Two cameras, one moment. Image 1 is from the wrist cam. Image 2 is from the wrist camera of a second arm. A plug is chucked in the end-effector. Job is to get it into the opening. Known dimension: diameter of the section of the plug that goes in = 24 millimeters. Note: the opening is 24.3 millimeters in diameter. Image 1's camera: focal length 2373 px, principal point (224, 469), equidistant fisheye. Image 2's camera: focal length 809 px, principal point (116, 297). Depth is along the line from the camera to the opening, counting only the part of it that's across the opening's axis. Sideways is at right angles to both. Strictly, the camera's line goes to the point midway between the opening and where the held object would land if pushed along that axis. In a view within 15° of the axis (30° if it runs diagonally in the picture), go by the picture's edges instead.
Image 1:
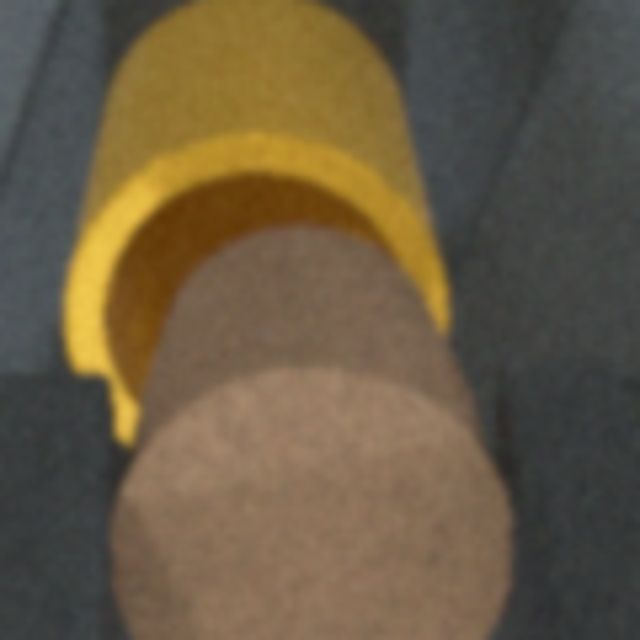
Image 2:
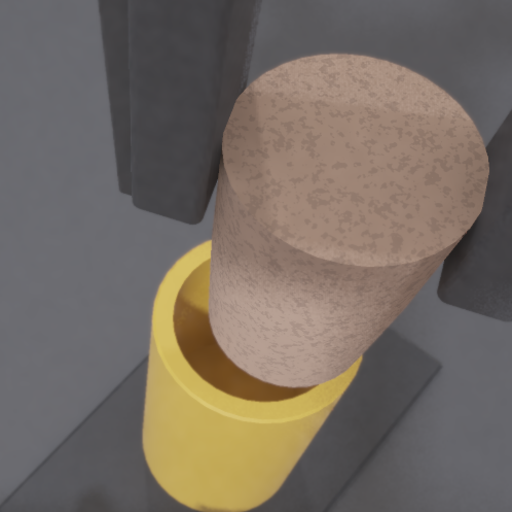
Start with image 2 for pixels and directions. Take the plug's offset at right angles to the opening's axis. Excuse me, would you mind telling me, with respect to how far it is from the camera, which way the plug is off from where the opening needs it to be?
Too near the camera
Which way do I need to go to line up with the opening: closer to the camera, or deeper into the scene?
Deeper into the scene.
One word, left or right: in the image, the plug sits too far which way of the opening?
right
